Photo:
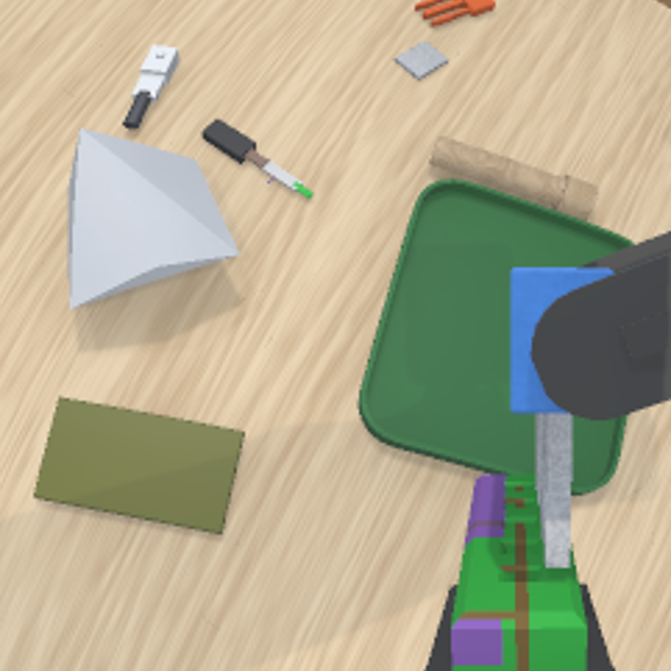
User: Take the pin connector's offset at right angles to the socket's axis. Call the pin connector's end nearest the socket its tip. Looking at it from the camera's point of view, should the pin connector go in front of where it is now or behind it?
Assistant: behind
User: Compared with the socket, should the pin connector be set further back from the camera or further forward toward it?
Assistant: Further back
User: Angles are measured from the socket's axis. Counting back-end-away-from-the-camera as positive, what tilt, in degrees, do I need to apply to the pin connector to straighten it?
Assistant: -3 degrees
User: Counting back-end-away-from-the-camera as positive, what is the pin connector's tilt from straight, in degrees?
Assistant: 3 degrees
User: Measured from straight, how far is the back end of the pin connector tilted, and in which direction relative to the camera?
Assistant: 3°, away from the camera
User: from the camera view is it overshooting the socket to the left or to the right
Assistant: to the right
